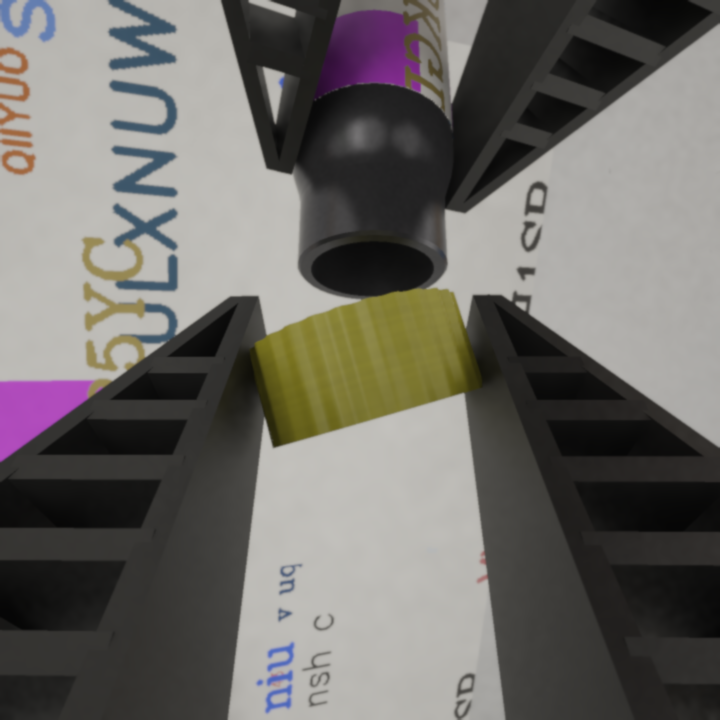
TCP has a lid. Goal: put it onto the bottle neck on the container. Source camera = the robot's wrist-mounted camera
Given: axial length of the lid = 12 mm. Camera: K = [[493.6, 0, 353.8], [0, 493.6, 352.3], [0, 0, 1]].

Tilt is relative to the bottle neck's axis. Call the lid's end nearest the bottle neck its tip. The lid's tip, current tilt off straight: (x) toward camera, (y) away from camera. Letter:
x
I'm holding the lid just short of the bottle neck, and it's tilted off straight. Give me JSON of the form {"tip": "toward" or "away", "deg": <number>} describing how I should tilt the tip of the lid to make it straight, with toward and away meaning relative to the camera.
{"tip": "away", "deg": 9.0}
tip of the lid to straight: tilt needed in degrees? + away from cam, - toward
+9.0°
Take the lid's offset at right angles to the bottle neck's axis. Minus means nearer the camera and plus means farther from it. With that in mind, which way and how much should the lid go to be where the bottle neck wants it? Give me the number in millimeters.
+5.6 mm
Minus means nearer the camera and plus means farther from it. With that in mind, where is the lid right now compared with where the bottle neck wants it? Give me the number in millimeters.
-5.6 mm
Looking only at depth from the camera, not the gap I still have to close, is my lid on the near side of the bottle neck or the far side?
It's on the near side.
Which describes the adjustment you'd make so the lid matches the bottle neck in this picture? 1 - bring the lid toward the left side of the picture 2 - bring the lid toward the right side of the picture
2
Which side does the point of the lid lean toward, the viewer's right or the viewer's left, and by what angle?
The viewer's left, 16.3°
